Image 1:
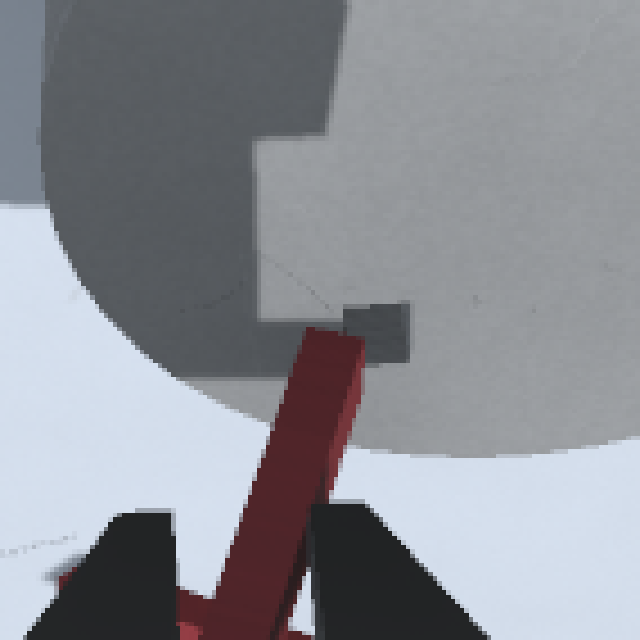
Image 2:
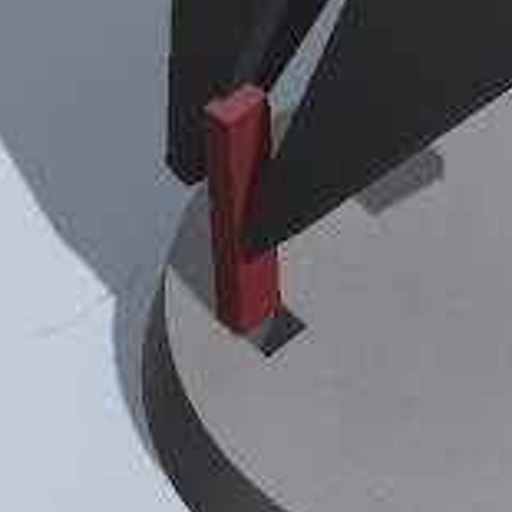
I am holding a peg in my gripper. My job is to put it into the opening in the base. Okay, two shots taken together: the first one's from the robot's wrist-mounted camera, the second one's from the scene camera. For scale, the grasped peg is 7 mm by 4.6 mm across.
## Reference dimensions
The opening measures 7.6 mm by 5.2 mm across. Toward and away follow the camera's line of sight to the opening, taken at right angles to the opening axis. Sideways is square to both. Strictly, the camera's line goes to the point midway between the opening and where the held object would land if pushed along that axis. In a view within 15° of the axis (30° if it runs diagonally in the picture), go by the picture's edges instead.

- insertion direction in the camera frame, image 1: [-0.06, -0.62, 0.78]
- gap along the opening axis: 1 mm
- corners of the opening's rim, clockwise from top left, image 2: (238, 331), (279, 300), (307, 326), (266, 358)
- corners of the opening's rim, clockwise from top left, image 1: (343, 308), (411, 302), (409, 363), (344, 368)
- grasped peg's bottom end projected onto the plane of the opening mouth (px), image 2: (247, 317)

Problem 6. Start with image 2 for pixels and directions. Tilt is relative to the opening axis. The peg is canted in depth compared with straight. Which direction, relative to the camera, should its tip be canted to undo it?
Away from the camera

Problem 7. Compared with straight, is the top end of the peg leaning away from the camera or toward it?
Away
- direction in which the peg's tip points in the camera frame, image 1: [0.28, -0.61, 0.75]
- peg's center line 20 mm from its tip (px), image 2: (241, 198)
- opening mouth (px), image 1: (377, 336)
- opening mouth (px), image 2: (273, 329)
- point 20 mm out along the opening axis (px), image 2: (305, 242)

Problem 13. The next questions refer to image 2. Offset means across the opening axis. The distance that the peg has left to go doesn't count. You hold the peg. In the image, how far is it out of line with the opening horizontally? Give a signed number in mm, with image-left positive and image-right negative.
+4 mm
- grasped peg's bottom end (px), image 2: (248, 314)
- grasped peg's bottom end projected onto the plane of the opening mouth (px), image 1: (334, 350)

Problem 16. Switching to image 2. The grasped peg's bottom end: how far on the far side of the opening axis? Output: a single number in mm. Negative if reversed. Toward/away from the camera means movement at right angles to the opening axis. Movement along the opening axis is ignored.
0
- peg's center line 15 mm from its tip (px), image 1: (284, 516)
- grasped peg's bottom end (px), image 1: (335, 359)
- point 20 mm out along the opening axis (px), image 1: (404, 554)
